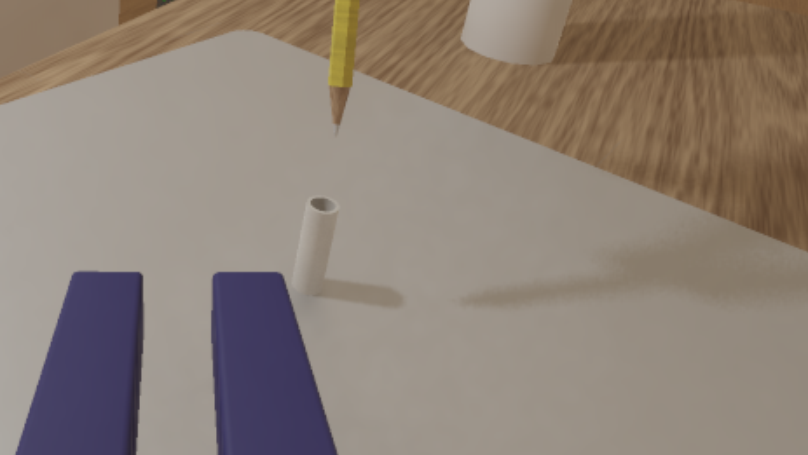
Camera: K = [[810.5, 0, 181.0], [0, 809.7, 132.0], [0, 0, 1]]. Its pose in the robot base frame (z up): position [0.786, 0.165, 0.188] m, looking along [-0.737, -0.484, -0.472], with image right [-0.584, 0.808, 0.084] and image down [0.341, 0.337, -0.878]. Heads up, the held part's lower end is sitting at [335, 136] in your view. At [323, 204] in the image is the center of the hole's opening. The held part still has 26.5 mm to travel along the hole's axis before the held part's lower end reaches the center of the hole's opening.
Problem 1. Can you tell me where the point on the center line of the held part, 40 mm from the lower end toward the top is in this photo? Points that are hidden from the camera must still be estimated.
[345, 17]
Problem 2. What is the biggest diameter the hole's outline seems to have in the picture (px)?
26 px
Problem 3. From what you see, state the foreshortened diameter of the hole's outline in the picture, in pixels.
13 px
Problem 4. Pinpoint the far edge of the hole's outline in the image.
[324, 198]
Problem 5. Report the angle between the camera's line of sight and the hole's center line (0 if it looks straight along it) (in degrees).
58°
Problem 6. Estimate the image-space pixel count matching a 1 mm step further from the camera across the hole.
1.5
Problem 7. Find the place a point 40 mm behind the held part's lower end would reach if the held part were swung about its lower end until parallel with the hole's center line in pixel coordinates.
[357, 25]
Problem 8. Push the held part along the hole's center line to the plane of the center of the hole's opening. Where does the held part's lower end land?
[322, 202]
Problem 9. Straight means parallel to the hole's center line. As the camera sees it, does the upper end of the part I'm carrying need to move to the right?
Yes
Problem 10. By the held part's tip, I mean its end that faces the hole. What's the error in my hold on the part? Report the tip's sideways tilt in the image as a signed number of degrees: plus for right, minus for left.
6°
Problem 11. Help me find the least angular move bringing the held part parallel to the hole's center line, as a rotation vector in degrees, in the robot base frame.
[-12, 14, 0]
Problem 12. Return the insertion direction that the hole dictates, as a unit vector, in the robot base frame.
[0.00, 0.00, -1.00]
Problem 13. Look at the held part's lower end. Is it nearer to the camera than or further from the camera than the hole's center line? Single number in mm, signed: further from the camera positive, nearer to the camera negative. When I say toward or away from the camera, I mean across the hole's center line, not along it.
1.4
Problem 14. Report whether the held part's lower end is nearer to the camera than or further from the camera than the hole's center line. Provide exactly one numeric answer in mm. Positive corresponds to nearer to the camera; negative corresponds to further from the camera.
-1.4
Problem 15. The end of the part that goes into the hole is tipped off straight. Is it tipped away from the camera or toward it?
toward
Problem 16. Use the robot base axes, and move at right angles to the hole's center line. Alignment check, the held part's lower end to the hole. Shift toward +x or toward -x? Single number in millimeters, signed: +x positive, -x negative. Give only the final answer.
1.2
